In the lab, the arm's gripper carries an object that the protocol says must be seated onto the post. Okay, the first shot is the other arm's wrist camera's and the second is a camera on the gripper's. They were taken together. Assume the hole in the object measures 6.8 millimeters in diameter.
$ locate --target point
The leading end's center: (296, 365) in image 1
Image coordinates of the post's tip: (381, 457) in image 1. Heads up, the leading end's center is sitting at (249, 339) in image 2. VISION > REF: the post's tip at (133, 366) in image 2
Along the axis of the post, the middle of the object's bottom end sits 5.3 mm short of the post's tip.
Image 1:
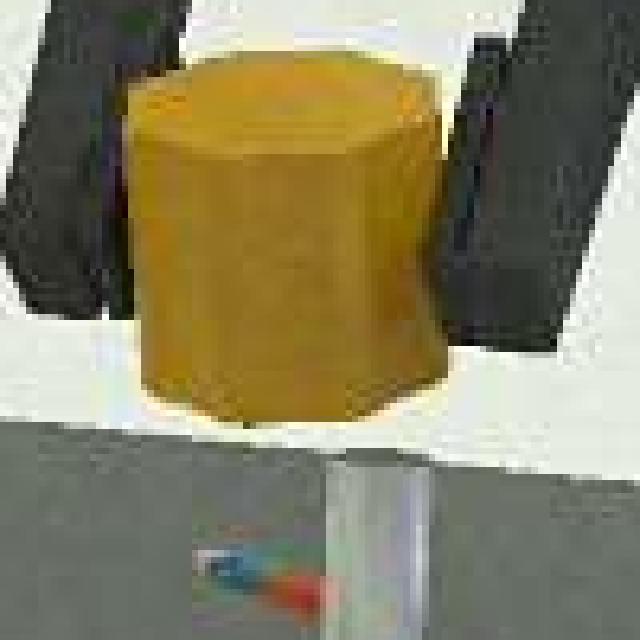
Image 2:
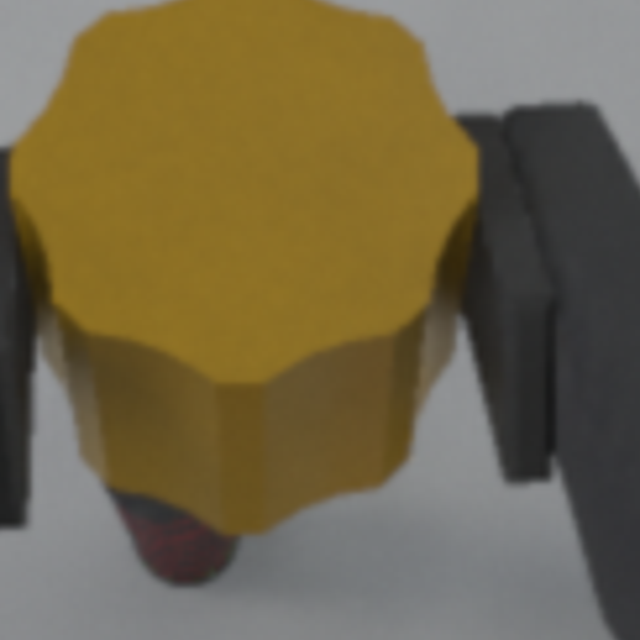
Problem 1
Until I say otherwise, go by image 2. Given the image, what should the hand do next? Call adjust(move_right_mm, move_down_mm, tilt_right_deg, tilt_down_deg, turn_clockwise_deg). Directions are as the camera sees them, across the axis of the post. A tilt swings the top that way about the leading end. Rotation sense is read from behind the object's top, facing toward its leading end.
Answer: adjust(-5.9, 0.5, 0, 15, 0)
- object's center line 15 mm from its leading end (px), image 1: (284, 139)
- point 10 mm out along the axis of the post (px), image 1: (389, 300)
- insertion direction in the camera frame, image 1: [-0.05, 0.97, 0.23]
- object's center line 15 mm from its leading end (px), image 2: (246, 194)
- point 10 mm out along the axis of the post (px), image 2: (122, 330)
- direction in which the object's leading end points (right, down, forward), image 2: [-0.06, 0.54, 0.84]
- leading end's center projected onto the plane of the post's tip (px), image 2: (250, 358)
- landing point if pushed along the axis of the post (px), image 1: (292, 448)
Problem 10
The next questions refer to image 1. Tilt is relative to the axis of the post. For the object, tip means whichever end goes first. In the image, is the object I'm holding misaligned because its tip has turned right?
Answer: Yes
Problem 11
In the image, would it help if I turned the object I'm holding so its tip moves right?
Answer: No
